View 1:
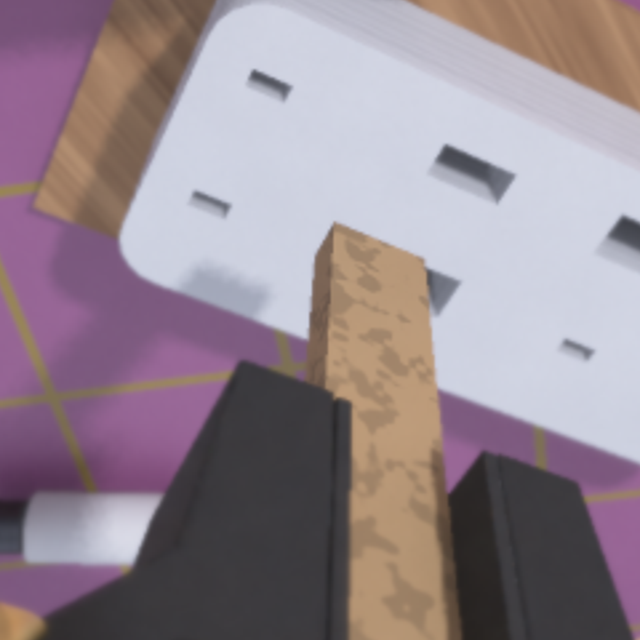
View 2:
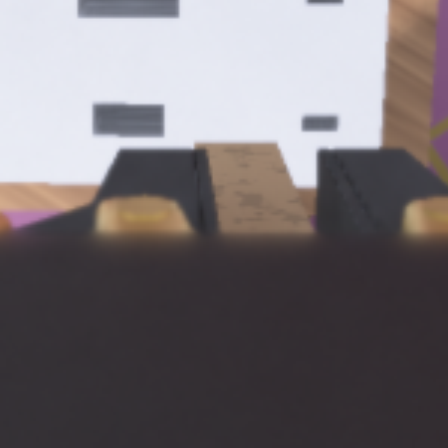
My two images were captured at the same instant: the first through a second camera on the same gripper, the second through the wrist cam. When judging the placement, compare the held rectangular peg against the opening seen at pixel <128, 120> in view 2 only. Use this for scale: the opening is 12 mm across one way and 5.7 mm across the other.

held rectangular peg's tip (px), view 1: [369, 257]
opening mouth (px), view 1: [471, 174]
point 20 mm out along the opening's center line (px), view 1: [490, 255]
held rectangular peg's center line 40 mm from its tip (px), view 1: [371, 551]
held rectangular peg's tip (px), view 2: [235, 160]
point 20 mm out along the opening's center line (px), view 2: [121, 154]
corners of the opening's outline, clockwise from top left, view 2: [92, 103], [163, 104], [163, 137], [92, 136]
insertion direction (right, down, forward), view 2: [0.04, -0.20, 0.98]
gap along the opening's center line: 28 mm
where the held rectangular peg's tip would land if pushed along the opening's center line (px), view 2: [226, 110]
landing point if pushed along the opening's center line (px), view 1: [364, 141]

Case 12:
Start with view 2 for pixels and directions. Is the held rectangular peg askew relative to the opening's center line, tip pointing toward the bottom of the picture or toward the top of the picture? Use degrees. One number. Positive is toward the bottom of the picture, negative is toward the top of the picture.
-0.1

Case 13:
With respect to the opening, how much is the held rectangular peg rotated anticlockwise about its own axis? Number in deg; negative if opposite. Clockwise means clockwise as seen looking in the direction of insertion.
0.5

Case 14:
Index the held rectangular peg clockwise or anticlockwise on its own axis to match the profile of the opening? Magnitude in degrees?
clockwise, 0.5°

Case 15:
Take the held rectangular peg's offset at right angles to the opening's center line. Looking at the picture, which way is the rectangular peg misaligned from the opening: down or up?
Up

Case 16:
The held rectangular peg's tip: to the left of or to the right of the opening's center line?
right

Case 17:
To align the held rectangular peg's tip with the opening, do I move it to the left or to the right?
left

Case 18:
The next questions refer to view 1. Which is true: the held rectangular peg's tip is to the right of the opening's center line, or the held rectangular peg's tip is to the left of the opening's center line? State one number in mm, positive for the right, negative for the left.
-14
